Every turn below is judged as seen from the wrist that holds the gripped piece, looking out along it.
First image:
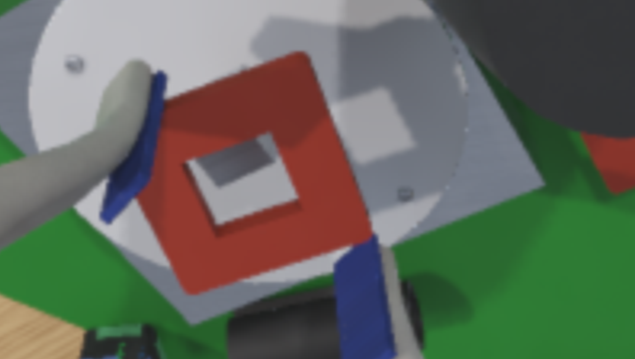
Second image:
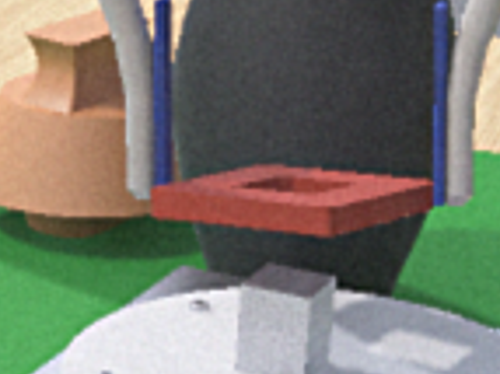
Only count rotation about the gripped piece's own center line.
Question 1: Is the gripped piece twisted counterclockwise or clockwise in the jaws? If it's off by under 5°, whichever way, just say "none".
Clockwise
